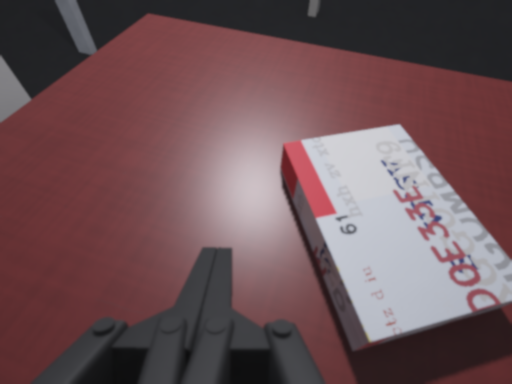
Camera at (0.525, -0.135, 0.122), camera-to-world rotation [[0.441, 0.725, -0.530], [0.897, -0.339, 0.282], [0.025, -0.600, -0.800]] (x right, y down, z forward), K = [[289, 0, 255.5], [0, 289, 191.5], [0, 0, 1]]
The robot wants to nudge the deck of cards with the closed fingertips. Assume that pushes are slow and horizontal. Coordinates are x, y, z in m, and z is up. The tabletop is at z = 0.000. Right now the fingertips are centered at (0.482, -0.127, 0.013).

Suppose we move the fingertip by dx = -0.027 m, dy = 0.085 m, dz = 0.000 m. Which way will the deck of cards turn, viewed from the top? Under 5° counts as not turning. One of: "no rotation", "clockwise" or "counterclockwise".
clockwise
